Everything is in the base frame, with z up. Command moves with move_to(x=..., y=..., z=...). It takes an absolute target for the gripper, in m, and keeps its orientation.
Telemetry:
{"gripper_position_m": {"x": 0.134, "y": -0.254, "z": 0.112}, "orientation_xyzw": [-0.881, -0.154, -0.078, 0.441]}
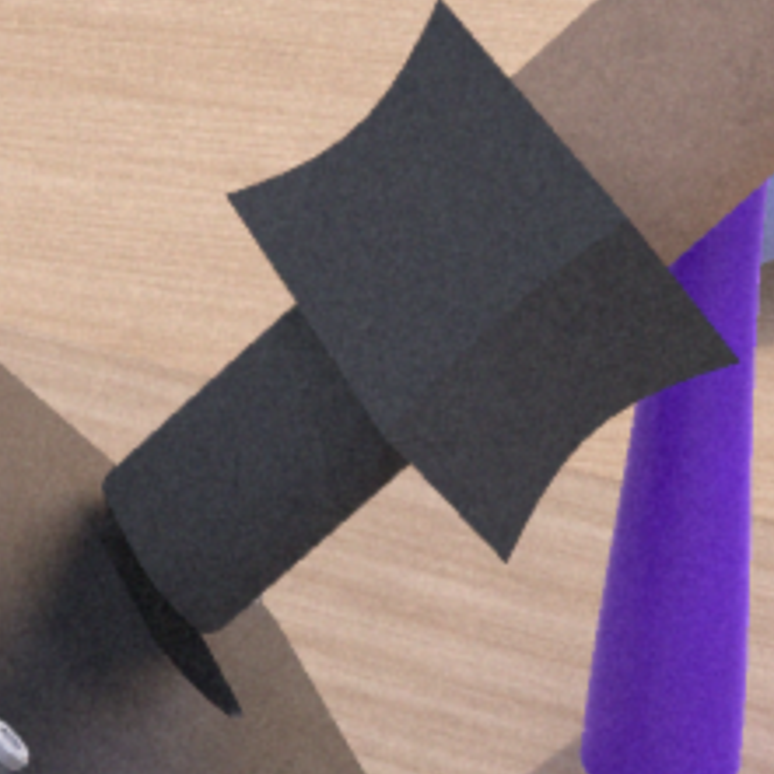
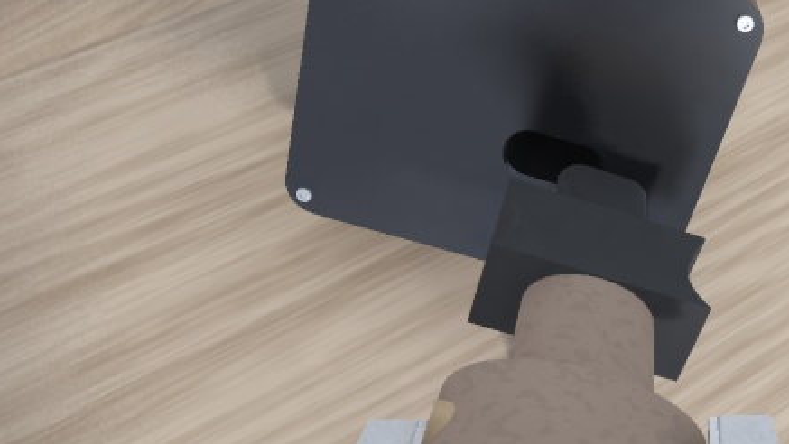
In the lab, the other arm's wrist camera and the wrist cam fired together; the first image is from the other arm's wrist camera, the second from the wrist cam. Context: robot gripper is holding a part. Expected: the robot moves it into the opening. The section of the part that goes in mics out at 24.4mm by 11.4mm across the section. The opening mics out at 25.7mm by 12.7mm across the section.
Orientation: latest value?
[-0.881, -0.154, -0.078, 0.441]

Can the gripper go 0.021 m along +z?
move_to(x=0.134, y=-0.254, z=0.133)
